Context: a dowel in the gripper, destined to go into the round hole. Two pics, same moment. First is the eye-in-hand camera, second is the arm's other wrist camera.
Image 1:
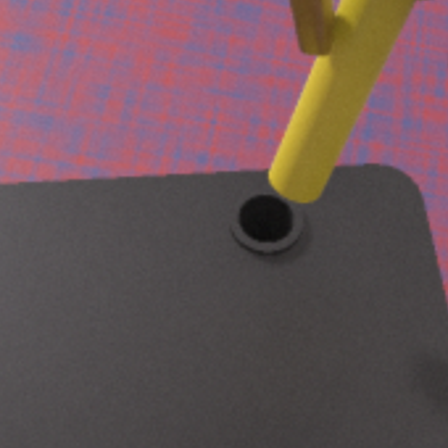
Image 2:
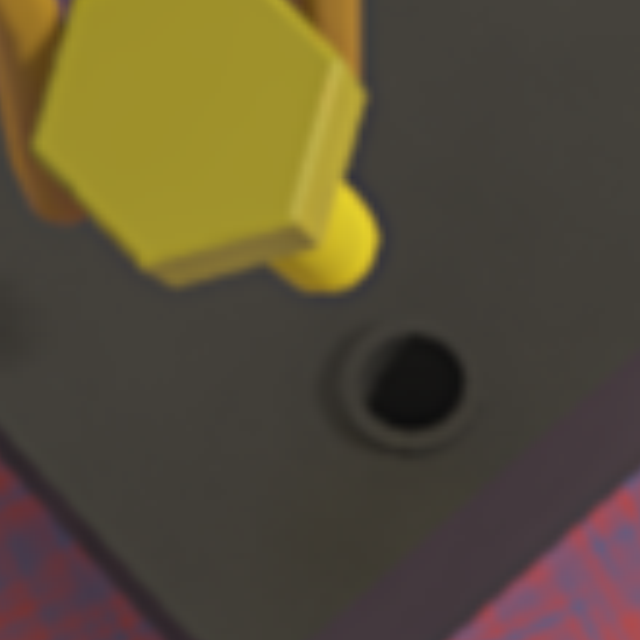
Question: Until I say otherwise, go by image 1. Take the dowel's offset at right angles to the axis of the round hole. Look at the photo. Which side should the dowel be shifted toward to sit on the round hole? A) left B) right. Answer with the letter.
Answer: A
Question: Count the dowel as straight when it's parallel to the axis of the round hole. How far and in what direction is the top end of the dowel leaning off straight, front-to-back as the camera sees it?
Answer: 13.9° away from the camera
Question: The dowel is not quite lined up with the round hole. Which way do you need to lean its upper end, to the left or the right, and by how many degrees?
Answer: To the left, 12.3°
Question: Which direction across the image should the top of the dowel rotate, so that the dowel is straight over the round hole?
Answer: Left
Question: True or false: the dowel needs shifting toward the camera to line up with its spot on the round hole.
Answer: False
